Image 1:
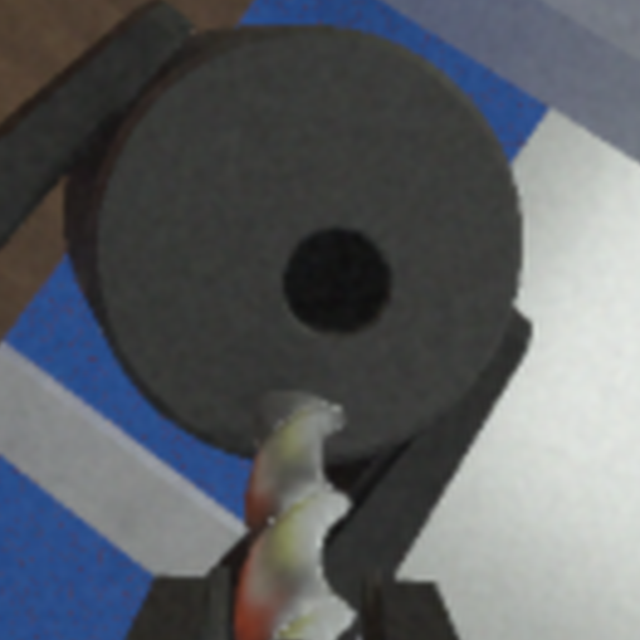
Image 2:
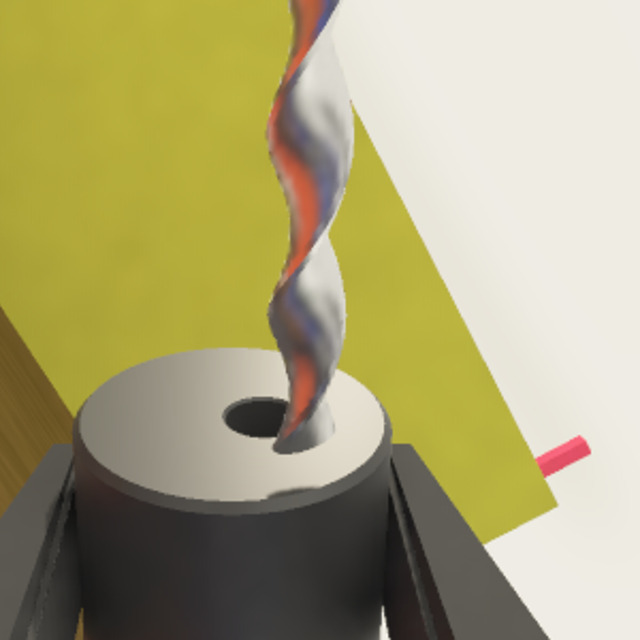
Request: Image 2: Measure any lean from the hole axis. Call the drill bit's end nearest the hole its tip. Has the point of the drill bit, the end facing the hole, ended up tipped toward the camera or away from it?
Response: Away from it
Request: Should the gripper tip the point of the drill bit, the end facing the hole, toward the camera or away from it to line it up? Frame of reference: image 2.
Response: Toward the camera
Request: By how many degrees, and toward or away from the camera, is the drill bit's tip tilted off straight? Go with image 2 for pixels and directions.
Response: 12.9 degrees, away from the camera.
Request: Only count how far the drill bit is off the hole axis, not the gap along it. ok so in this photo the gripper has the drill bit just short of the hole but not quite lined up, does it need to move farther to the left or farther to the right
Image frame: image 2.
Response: farther to the left
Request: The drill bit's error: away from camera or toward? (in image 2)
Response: Toward the camera.
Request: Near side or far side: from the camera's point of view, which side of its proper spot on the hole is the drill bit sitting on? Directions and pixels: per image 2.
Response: Near side
